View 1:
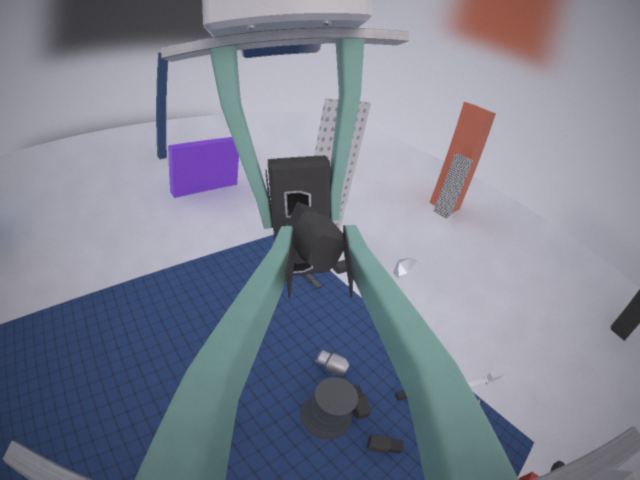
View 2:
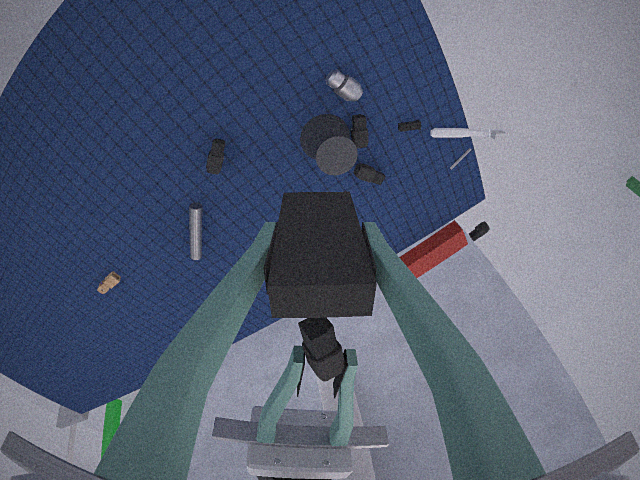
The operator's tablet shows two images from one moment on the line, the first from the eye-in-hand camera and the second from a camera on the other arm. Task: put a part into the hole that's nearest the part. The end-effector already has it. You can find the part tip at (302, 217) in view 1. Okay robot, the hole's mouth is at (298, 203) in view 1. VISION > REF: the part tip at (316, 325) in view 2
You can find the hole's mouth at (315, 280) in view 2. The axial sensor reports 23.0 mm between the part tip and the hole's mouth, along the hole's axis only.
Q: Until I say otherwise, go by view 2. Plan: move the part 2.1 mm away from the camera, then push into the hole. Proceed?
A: No. Swing the part's tail end 9° left, pivoting on its leading end. Turn it 27° counterclockwise, as seen from its tail end. Then make that move, and slide it straight in.
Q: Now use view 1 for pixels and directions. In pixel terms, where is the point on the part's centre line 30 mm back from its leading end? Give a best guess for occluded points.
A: (323, 248)
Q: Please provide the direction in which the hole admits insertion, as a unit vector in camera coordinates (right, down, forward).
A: [-0.16, -0.47, 0.87]
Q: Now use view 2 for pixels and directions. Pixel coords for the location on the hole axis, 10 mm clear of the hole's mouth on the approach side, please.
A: (315, 299)
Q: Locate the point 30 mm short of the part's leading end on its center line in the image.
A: (326, 364)
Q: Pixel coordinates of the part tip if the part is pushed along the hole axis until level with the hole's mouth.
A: (315, 283)
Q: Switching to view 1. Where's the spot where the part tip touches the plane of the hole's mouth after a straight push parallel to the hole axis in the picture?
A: (298, 200)
